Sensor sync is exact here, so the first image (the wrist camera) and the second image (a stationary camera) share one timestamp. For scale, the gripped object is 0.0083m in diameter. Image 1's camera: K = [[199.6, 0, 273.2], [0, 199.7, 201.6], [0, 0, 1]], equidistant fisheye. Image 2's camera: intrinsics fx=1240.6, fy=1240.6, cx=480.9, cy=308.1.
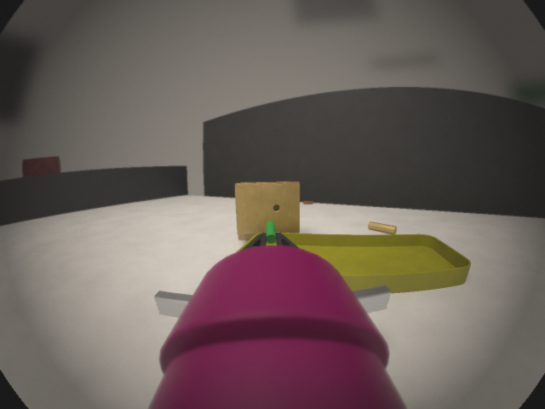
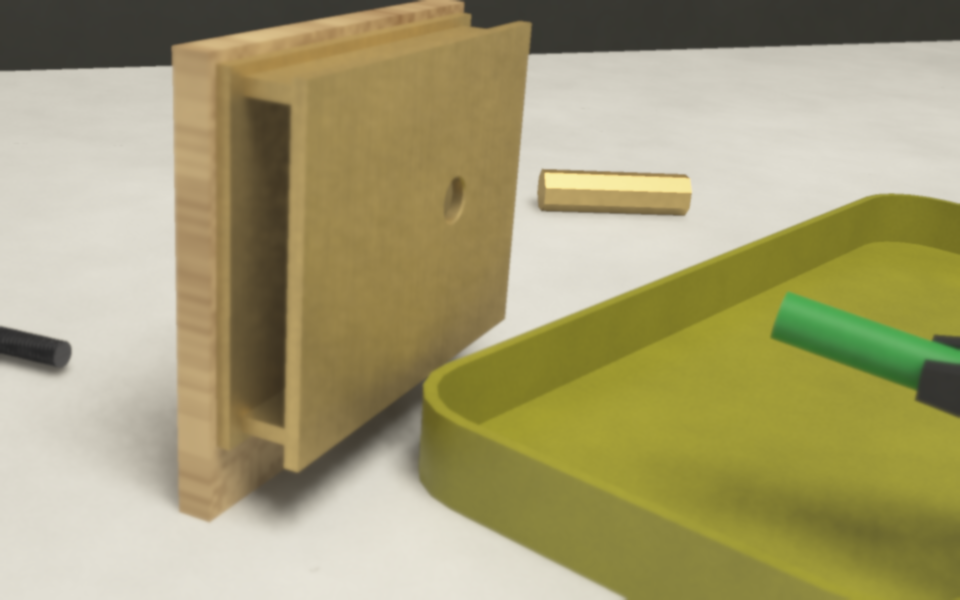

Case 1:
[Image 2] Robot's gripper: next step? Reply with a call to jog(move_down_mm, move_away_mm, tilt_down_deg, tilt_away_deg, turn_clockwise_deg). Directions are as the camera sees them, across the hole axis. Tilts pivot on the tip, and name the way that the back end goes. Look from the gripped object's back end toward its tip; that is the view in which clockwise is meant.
jog(-7.8, 5.7, -7, -4, 0)

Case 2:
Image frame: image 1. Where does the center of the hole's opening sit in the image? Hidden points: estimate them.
(276,208)

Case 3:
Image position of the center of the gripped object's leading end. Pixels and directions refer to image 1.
(270,225)

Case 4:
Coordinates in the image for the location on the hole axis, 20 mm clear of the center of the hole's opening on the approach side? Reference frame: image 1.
(276,210)

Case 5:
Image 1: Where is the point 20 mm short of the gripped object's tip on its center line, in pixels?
(271,233)

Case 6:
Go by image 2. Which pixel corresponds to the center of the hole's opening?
(454,200)

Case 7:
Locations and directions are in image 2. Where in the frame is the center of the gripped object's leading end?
(779,314)

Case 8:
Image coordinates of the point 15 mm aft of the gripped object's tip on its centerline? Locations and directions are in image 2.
(868,346)

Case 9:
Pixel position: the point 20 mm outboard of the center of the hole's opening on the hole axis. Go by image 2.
(552,220)

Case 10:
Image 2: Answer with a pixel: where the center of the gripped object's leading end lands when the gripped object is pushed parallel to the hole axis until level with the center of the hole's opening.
(433,238)

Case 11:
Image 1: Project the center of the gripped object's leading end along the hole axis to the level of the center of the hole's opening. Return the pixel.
(270,212)
